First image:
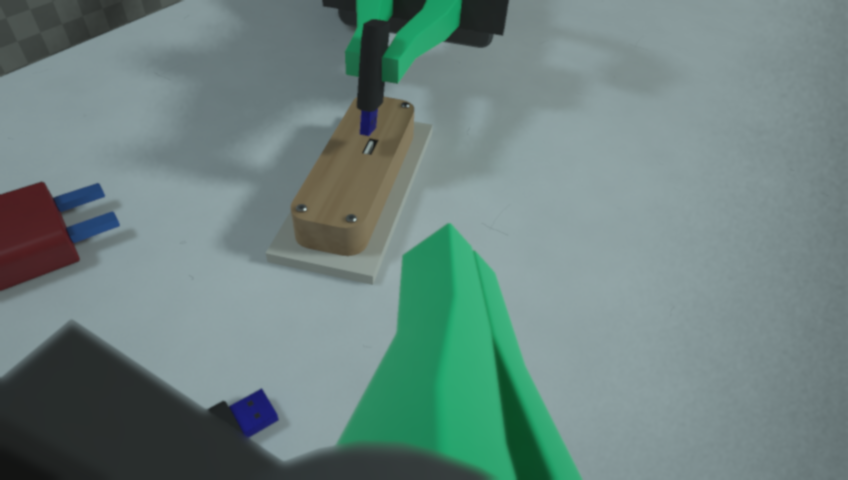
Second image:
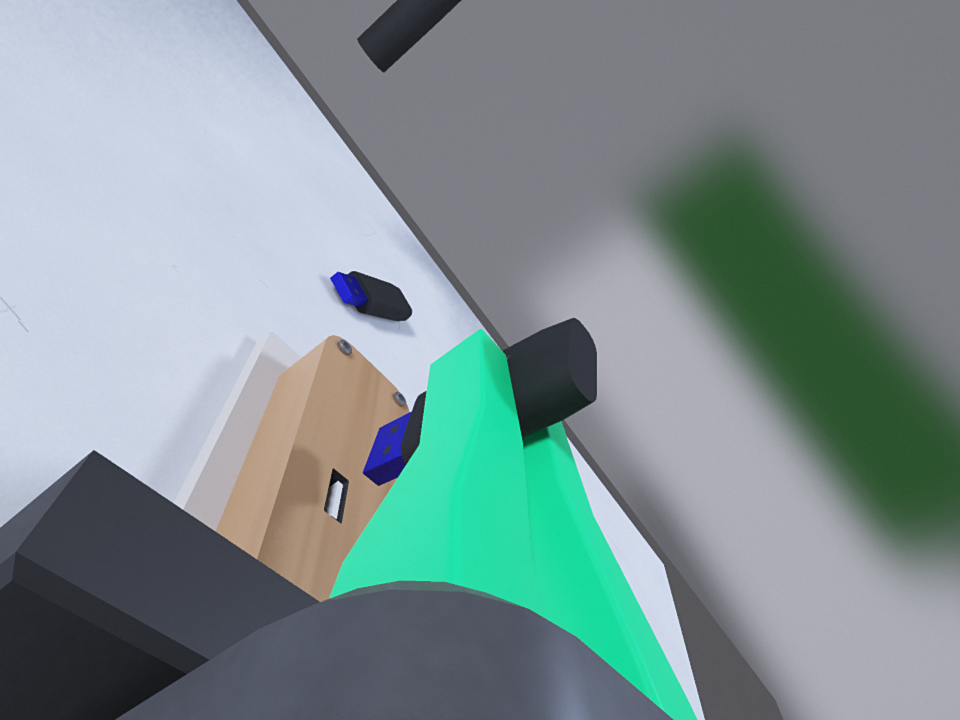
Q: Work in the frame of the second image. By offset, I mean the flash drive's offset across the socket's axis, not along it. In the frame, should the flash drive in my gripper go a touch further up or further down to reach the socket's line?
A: down
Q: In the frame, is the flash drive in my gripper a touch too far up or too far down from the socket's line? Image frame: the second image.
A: up
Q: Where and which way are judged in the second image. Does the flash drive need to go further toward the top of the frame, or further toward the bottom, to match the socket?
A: Further toward the bottom
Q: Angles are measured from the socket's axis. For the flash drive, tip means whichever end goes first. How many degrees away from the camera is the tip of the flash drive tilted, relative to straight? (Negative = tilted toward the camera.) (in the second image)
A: 14°
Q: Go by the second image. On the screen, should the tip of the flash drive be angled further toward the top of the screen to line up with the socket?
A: No
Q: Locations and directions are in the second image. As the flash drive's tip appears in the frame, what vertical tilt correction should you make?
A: Tip tilted down
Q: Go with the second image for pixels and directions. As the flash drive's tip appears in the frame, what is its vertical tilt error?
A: Tip tilted up
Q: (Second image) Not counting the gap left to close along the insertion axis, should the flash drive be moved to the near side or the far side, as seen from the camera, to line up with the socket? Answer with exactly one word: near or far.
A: near
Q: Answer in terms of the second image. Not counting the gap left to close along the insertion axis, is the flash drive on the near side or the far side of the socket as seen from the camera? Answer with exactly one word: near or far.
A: far
